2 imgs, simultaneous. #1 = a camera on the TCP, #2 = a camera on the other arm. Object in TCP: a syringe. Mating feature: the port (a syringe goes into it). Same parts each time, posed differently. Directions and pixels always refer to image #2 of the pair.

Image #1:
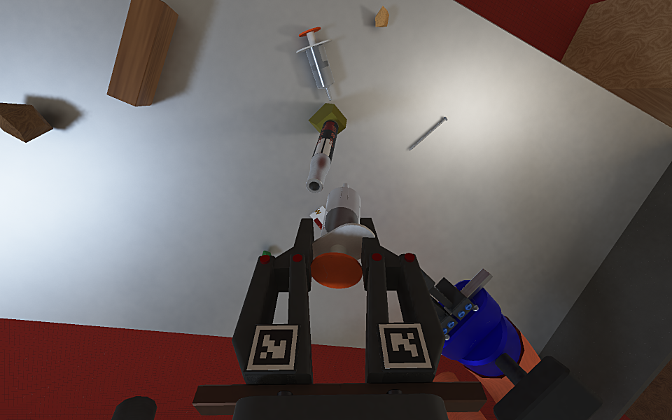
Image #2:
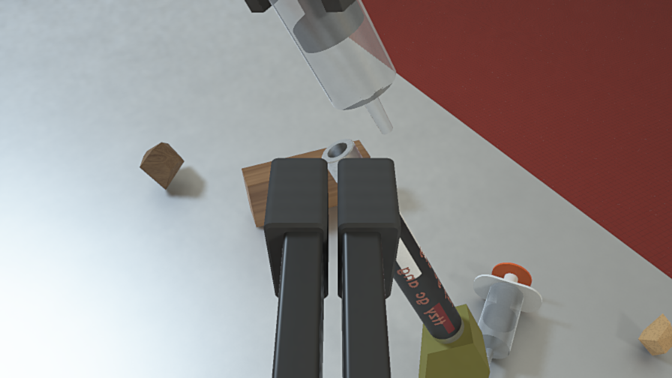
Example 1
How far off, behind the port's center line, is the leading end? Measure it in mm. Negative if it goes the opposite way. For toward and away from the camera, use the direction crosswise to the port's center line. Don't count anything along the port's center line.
-17
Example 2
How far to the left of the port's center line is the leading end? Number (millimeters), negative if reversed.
-18
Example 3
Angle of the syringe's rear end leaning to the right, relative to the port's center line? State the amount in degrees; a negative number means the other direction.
-0.8
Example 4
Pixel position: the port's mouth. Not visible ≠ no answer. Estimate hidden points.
[337, 150]
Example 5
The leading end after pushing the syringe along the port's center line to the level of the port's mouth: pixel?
[395, 145]
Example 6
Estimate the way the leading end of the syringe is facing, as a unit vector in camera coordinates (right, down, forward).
[0.47, 0.68, 0.56]
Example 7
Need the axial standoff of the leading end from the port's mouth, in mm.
7

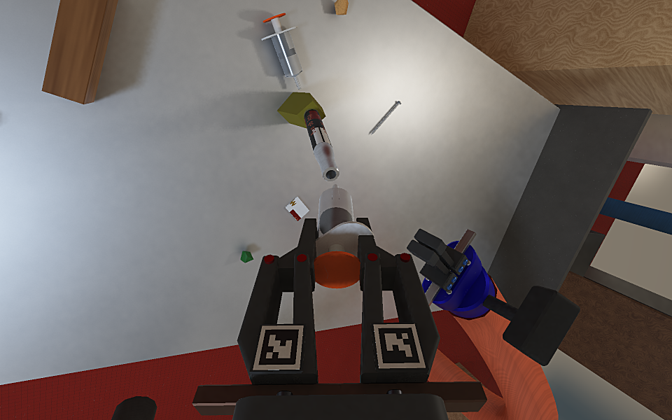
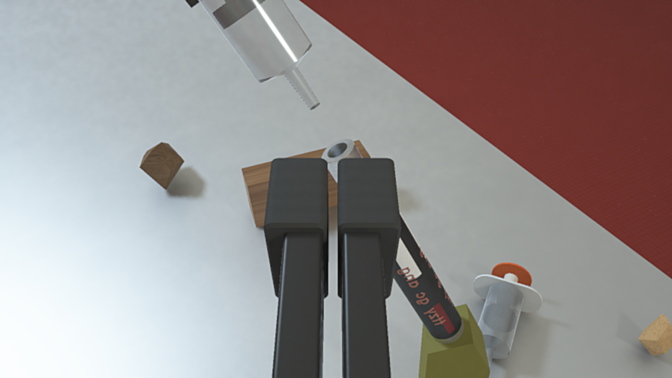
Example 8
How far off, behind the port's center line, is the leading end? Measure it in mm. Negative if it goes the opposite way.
1
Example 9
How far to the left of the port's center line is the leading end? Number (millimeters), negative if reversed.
-1
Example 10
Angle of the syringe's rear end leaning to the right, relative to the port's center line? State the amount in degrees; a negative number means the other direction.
-3.2
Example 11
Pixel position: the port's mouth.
[337, 150]
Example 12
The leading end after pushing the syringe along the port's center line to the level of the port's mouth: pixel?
[339, 146]
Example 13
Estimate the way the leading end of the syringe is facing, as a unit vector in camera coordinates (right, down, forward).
[0.54, 0.74, 0.39]
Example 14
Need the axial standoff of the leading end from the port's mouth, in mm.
19

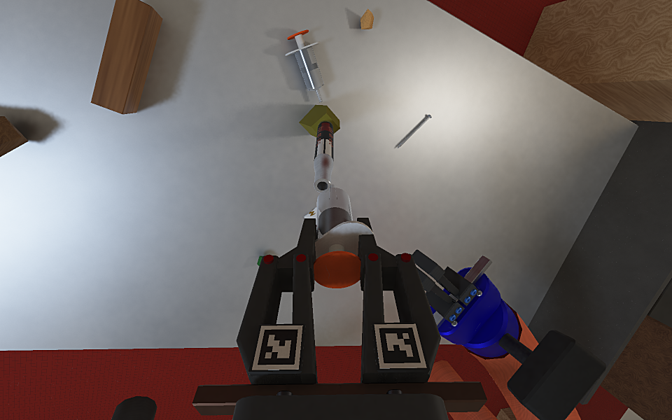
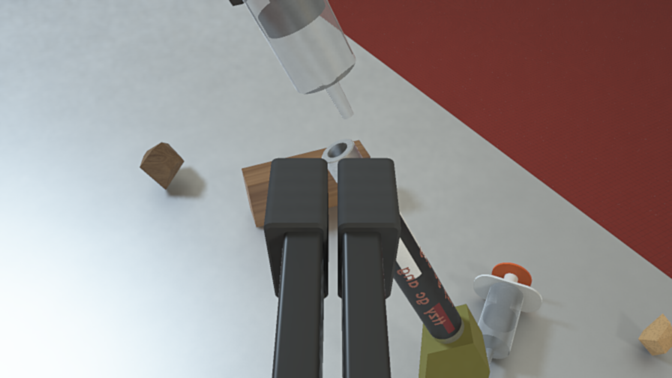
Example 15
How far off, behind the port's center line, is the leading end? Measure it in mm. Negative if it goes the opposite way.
-3
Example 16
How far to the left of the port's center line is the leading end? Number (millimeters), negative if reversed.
-10
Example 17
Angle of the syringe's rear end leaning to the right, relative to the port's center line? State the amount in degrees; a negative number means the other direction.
1.1
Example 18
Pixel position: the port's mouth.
[337, 150]
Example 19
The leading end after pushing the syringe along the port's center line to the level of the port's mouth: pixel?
[362, 140]
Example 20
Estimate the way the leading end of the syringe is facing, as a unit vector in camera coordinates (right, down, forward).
[0.43, 0.69, 0.58]
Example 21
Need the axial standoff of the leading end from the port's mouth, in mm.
11

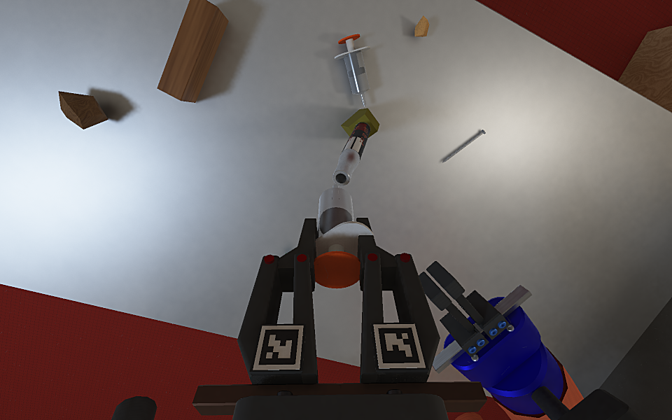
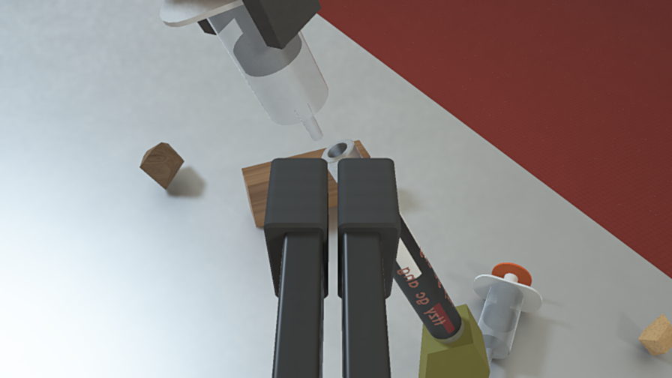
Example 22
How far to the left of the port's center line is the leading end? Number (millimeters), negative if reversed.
3
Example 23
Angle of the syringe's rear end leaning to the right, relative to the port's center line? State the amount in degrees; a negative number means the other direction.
2.7
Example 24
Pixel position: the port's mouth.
[337, 150]
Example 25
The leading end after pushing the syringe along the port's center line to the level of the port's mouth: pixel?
[328, 154]
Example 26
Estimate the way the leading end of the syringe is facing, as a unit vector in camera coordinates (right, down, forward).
[0.34, 0.59, 0.73]
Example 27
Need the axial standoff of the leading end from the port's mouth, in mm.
8
